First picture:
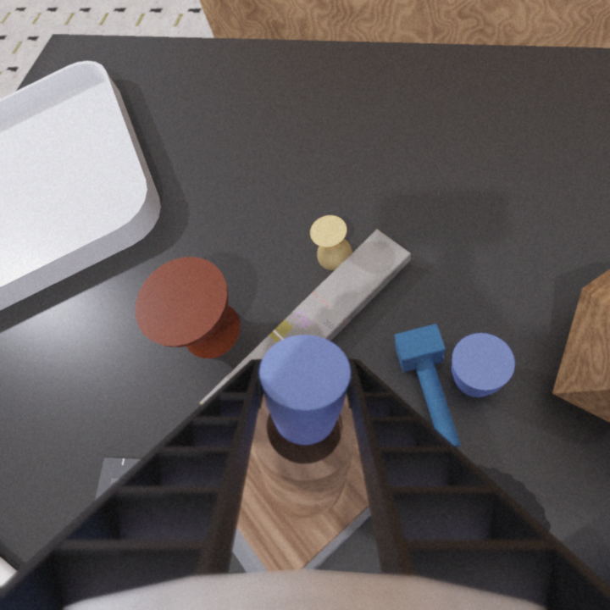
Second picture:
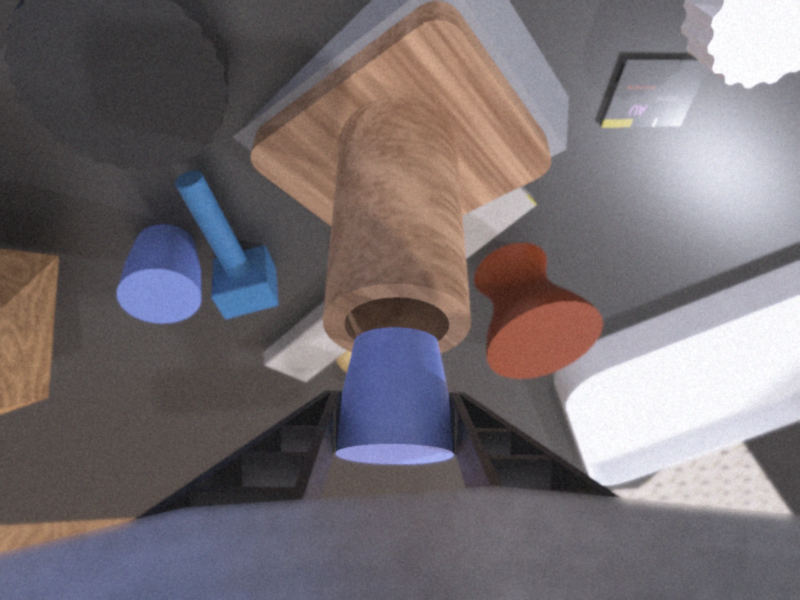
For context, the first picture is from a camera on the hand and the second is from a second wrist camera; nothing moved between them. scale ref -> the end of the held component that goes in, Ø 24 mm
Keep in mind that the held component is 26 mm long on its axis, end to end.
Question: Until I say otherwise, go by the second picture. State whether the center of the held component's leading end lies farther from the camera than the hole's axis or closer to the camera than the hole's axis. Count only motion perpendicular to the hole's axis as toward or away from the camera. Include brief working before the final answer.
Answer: The second picture: leading end at [395, 343], hole at [396, 326]
The first picture: leading end at [304, 416], hole at [304, 425]
Let g be the gap along the axis, d the offset away from the second picture's camera, and s the offset to the right in the second picture
s ≈ -0.2 mm
In the second picture it looks 3.9 mm out along the axis: 0.86 g + 0.51 d = 3.9
In the first picture it looks 2.8 mm out along the axis: 0.34 g + 0.94 d - 0.02 s = 2.8
Solving: g = 3.5 mm, d = 1.7 mm
Final answer: Farther
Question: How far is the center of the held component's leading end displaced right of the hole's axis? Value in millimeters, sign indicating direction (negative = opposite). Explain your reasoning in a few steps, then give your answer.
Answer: Leading end at [395, 343], hole at [396, 326]
Gap along the axis ≈ 3.6 mm
Pushed straight in, it lands at [396, 330]
Its miss has a component of 0.7 px left
Scale that way ≈ 4.21 px/mm
Offset = 0.7 / 4.21 = 0.2 mm
Final answer: -0.2
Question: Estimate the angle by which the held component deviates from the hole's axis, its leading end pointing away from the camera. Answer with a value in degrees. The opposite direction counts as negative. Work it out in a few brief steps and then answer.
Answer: If it were straight, the held component would be seen about 61° from end-on
It's seen about 69° from end-on
Its tail end leans 69 - 61 = 8° farther from the camera, so its leading end points closer to the camera
Final answer: -8
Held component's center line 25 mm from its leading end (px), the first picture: [304, 371]
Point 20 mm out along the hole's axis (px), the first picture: [304, 401]
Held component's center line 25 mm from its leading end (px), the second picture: [394, 451]
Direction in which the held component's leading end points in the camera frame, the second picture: [0.01, -0.91, 0.42]
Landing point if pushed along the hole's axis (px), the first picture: [305, 420]
